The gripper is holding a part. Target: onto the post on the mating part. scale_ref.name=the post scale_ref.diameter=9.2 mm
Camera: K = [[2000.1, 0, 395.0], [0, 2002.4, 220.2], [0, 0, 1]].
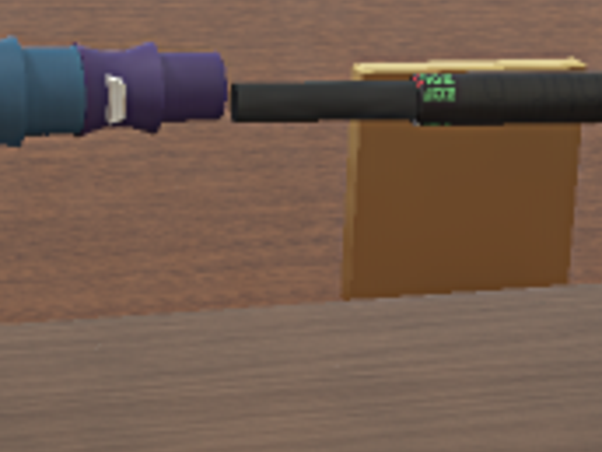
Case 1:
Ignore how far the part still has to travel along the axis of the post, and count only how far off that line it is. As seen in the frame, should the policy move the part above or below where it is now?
Below
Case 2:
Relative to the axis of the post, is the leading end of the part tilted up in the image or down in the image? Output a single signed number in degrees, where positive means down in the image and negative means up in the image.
-1.0
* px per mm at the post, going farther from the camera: 1.0
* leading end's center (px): x=217, y=86
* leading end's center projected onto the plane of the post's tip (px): x=230, y=86
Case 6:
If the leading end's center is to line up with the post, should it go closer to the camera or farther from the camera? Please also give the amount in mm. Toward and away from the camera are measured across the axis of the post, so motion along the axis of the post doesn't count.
Hard to tell from this view: somewhere between 6.0 mm closer and 10.0 mm farther. A closer look or another angle would help.
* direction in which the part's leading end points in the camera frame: [0.93, -0.05, 0.36]
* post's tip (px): x=233, y=102
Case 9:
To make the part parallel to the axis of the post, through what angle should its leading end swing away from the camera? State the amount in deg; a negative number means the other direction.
-4.4
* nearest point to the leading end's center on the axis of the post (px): x=220, y=103
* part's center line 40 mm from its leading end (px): x=41, y=91
